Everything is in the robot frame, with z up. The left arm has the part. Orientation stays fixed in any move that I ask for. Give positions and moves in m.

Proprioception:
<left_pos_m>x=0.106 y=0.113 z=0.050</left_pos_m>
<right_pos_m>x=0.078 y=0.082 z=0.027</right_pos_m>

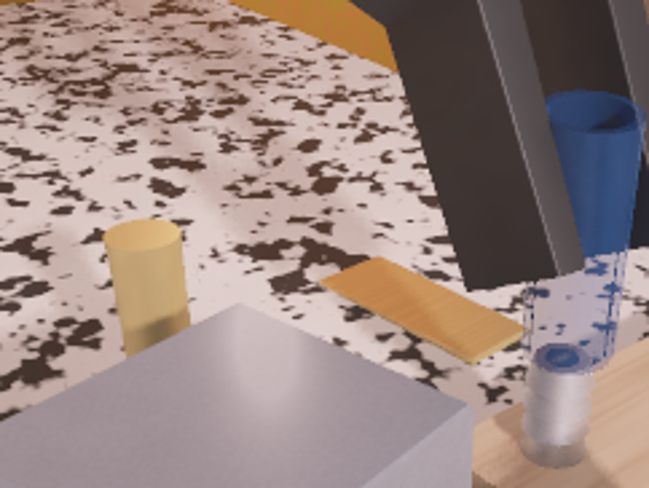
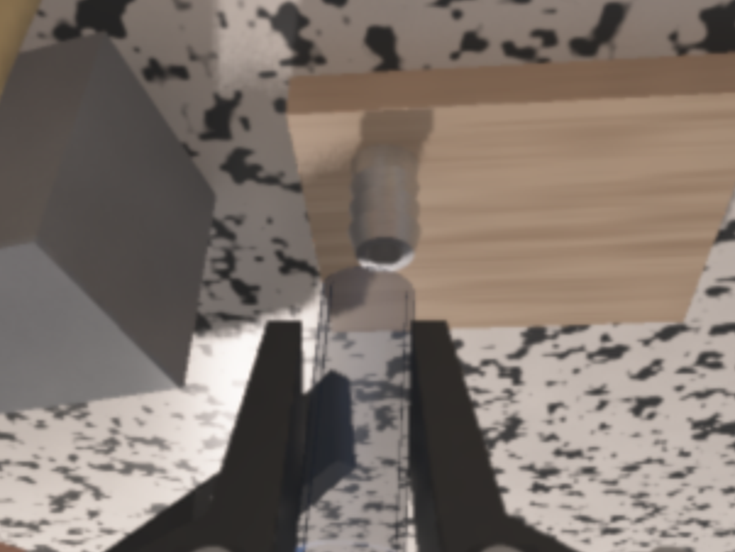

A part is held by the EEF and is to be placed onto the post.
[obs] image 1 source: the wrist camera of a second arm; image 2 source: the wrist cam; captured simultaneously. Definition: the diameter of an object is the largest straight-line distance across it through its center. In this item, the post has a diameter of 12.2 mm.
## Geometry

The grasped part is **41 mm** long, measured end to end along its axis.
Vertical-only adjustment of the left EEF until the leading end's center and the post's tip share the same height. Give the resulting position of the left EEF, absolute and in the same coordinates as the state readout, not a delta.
x=0.106 y=0.113 z=0.045
